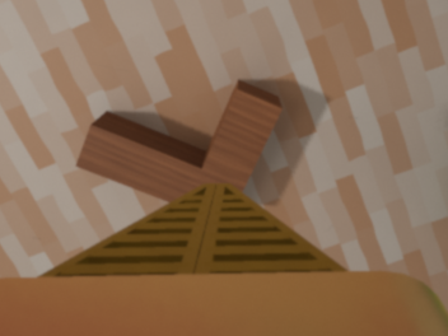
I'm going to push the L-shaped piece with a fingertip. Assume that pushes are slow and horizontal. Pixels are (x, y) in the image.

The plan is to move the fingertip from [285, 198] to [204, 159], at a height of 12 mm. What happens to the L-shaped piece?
It slides along with almost no turn.
